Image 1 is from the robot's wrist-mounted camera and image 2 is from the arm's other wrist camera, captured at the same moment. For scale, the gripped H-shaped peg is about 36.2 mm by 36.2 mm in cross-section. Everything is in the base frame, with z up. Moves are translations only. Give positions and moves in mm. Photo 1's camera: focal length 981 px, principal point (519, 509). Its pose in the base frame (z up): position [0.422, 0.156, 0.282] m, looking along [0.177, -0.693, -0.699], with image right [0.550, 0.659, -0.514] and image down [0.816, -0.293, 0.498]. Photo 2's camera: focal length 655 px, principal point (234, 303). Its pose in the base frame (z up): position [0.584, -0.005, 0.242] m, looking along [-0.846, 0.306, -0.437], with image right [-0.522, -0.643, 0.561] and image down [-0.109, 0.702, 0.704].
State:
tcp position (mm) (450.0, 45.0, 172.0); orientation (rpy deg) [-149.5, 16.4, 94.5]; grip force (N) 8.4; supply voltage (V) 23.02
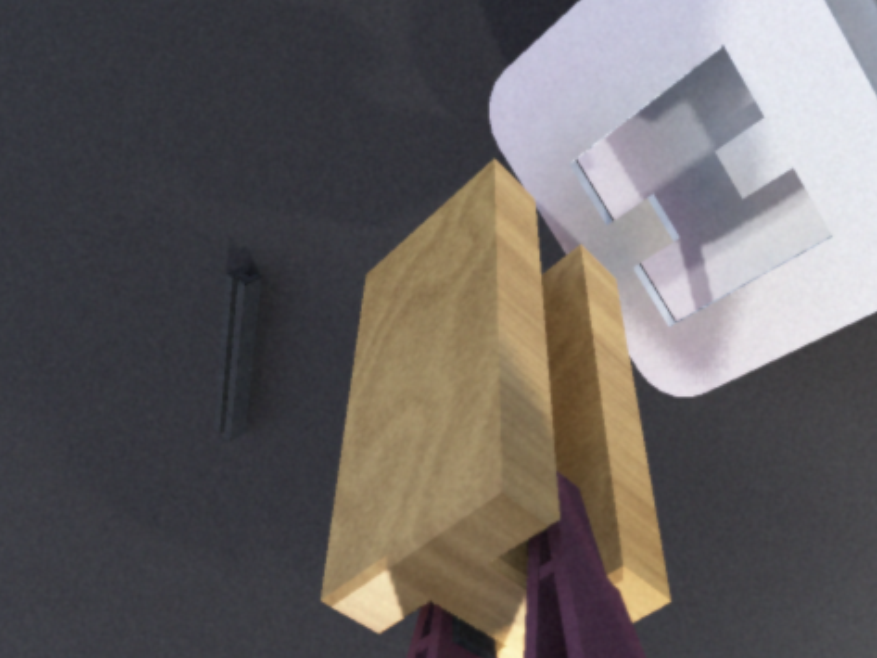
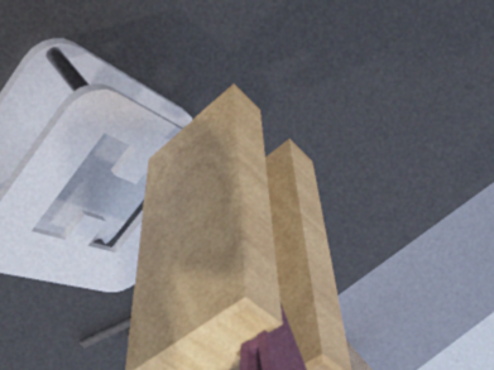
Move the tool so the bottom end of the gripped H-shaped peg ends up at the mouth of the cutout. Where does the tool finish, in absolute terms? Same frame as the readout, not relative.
(460.1, 81.9, 152.7)

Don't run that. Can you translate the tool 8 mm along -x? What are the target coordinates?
(442.0, 45.0, 172.0)
